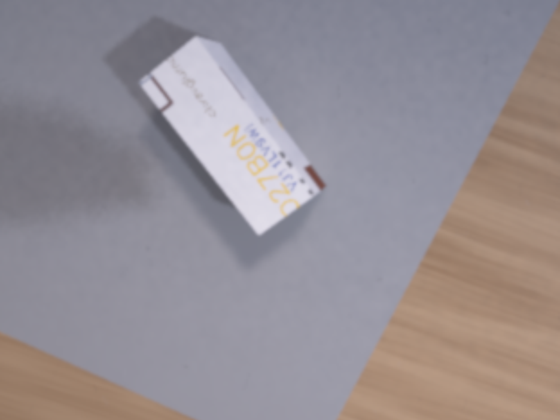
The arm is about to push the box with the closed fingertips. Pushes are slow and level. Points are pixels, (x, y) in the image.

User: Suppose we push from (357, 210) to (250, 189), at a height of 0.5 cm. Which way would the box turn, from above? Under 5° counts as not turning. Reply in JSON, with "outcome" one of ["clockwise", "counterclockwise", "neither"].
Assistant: {"outcome": "clockwise"}
